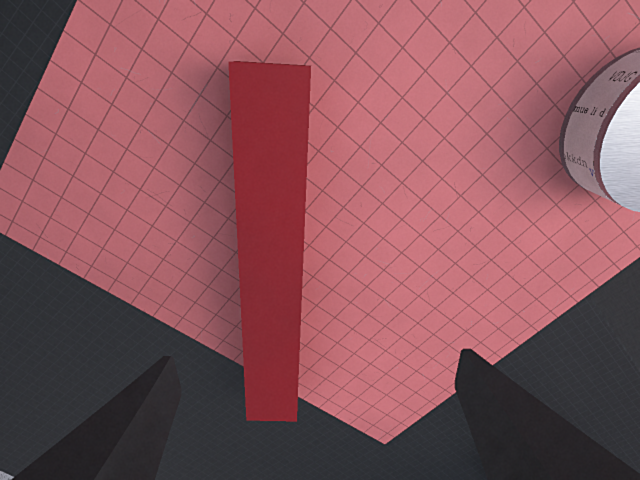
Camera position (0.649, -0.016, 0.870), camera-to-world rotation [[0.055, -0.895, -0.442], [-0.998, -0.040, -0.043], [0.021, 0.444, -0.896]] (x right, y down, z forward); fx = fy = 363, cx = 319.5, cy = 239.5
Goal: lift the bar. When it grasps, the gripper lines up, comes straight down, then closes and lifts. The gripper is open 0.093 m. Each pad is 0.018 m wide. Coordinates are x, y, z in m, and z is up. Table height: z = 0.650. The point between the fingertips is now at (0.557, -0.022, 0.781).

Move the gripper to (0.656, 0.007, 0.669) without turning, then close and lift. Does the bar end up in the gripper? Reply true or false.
false
